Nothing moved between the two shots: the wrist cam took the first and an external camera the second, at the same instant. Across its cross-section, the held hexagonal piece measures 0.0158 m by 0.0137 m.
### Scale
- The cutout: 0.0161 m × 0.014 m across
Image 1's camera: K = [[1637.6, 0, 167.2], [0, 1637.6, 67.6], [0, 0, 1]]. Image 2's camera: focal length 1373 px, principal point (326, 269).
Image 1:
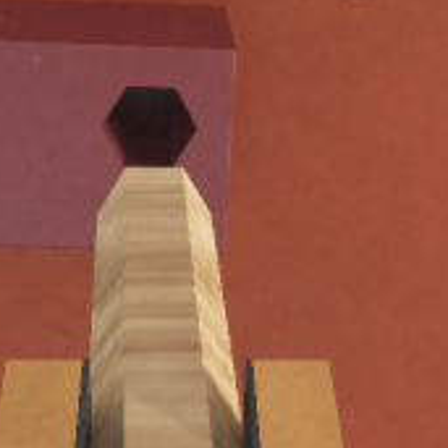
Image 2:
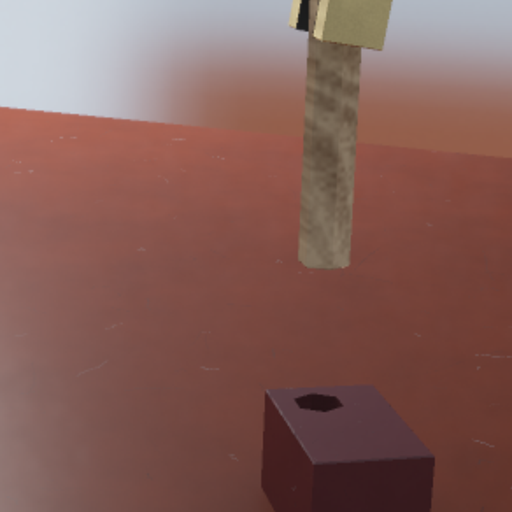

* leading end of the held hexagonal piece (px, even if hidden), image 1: (153, 213)
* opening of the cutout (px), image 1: (149, 127)
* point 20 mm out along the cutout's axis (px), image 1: (151, 164)
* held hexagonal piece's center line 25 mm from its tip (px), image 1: (157, 280)
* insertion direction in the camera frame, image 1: [-0.02, -0.25, 0.97]
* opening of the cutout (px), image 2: (318, 402)
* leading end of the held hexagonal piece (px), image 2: (323, 263)
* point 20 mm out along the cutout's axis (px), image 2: (322, 341)
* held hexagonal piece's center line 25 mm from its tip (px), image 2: (327, 182)
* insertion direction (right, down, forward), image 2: [-0.06, 0.96, 0.27]
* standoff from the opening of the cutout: 44.8 mm
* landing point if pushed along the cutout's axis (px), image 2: (315, 402)
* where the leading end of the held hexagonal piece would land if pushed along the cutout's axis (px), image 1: (149, 121)

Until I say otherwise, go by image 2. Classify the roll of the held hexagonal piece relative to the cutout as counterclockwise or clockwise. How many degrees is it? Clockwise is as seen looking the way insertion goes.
3° counterclockwise

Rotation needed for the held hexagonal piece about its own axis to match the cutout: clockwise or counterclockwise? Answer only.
clockwise

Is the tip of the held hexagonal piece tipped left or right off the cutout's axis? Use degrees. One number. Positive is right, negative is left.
0

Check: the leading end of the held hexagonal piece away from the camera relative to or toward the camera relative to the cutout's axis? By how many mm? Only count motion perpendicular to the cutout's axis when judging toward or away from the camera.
0.3 mm toward

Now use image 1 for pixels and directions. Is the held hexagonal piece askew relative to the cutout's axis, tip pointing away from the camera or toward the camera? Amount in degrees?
0°
